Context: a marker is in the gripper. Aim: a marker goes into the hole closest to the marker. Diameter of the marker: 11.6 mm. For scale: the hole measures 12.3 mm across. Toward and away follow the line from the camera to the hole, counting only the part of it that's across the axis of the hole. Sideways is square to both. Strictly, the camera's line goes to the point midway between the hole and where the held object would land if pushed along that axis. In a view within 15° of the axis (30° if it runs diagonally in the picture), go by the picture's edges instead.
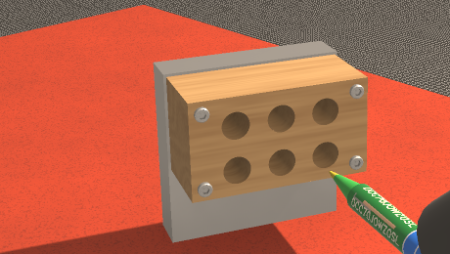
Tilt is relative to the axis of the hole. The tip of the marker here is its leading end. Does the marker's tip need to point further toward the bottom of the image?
No
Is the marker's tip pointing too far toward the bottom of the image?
Yes
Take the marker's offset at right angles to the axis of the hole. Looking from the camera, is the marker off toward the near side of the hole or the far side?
Far side
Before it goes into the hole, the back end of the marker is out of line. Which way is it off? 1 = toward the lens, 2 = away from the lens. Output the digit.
2
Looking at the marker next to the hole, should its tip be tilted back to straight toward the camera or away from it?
Its tip should be tilted back away from the camera.
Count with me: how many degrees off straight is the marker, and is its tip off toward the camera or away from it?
2.2 degrees, toward the camera.
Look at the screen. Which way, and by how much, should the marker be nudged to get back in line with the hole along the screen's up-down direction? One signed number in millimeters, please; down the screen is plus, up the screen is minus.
-3.9 mm
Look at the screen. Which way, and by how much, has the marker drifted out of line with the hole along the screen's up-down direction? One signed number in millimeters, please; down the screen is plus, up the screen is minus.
+3.9 mm
